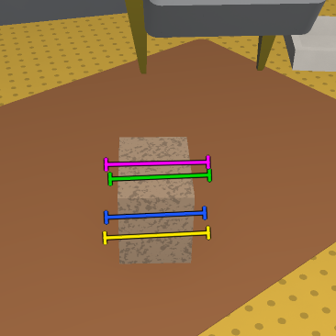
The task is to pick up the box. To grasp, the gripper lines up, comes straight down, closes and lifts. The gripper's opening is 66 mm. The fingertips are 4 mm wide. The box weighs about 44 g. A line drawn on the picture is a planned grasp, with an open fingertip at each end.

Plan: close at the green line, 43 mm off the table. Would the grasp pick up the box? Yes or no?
Yes
